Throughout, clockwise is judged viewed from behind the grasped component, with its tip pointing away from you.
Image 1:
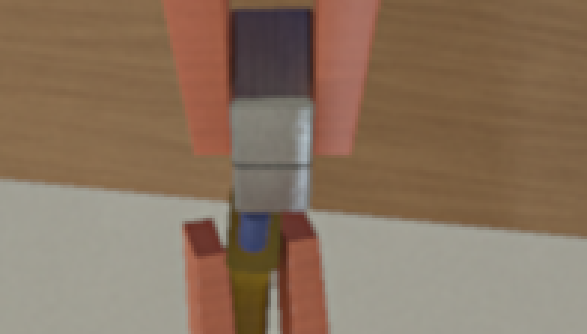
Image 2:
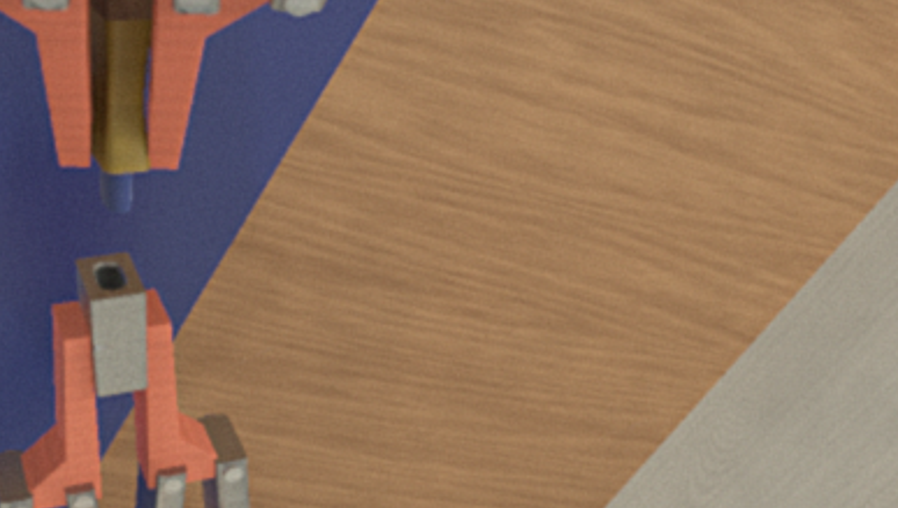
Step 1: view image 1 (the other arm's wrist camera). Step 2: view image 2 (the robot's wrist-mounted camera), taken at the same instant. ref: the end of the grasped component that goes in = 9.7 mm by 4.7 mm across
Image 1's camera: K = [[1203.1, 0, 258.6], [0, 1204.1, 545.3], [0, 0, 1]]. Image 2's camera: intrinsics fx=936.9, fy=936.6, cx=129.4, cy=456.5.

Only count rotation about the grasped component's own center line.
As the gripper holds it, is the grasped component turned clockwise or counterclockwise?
Counterclockwise
